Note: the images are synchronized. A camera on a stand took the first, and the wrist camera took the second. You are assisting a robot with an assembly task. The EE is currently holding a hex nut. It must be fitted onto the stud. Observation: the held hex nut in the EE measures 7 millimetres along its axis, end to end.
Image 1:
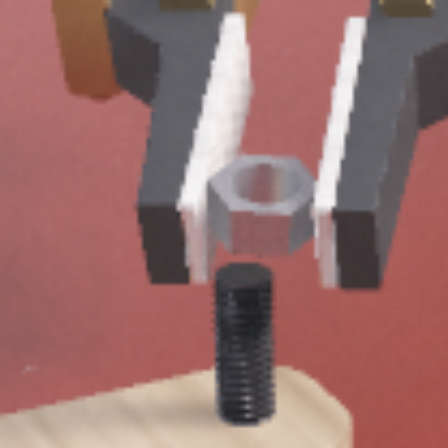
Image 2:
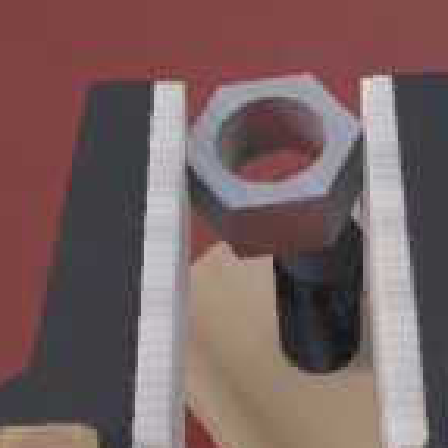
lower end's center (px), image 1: [263, 227]
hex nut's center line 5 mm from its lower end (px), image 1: [264, 195]
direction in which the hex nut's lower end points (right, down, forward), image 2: [0.06, 0.70, 0.71]
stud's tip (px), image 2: [317, 242]
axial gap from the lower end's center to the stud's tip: 7 mm
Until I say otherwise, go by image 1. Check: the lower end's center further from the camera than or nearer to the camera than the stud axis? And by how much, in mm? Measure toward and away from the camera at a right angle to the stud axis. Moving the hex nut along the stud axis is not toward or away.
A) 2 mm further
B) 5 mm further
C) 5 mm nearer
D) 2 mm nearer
D
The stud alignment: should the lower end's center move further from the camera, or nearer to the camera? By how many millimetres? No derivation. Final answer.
further, 2 mm
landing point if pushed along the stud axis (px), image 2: [282, 230]
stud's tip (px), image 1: [243, 273]
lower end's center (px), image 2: [280, 192]
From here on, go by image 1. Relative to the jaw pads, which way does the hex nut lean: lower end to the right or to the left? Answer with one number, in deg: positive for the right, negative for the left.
-6
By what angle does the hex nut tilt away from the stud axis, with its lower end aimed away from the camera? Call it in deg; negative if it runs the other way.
13
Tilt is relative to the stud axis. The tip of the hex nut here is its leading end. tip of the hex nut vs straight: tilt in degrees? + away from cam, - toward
+13°
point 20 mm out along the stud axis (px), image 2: [315, 128]
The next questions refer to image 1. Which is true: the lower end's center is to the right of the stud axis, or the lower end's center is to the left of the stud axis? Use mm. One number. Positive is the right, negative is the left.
3
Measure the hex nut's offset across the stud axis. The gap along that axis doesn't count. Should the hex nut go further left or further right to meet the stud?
left
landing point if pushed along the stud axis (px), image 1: [264, 278]
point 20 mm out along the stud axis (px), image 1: [240, 128]
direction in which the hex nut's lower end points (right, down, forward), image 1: [-0.09, 0.83, 0.56]
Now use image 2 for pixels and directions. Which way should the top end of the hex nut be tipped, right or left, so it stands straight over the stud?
It should be tipped right.
